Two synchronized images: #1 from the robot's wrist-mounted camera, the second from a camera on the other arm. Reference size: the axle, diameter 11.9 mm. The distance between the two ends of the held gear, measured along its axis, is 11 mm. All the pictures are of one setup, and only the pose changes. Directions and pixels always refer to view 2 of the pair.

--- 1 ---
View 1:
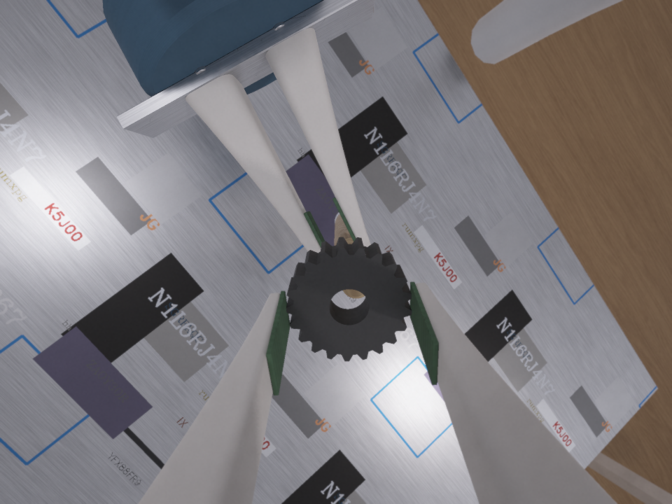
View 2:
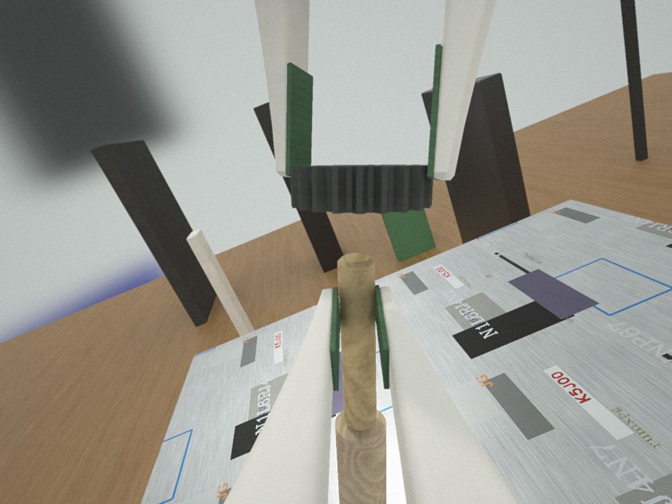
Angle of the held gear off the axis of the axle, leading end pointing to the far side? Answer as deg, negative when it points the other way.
-5
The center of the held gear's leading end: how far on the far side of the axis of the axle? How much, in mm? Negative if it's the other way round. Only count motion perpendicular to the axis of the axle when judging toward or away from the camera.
-5.0

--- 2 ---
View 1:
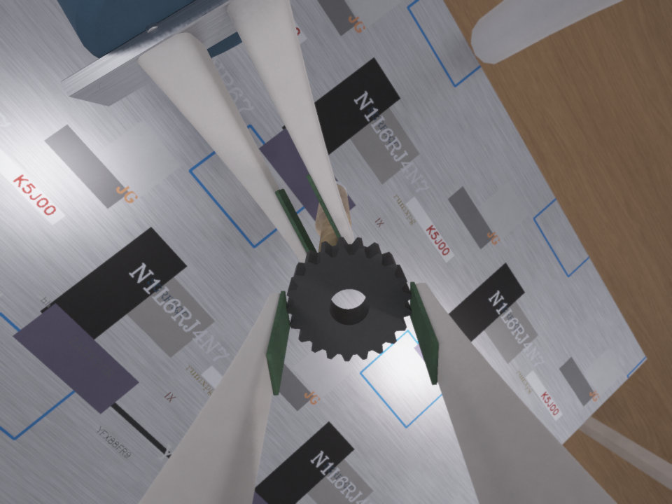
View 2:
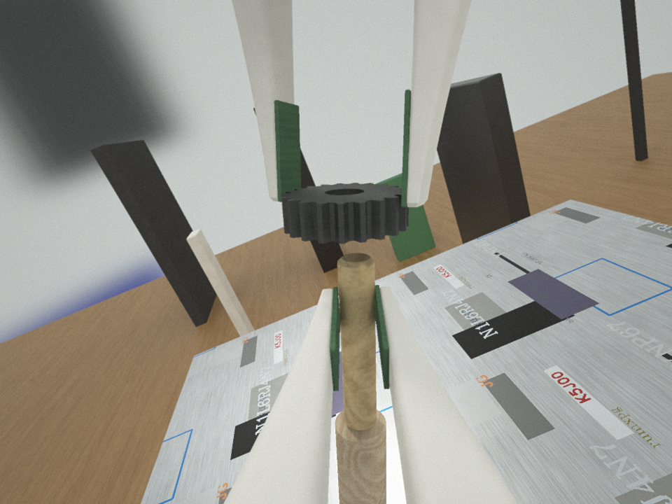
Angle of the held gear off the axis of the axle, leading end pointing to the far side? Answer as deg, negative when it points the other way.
0
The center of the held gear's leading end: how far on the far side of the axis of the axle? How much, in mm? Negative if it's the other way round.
+6.3

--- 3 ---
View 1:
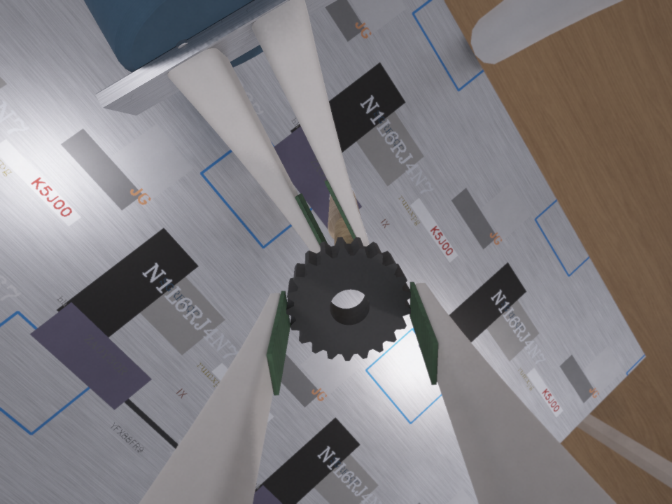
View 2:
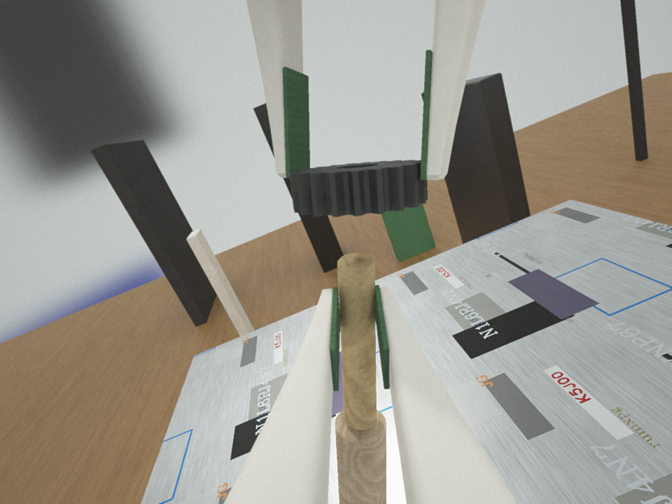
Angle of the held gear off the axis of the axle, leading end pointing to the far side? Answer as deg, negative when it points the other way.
-2
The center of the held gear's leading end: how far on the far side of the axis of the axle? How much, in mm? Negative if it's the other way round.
-0.1
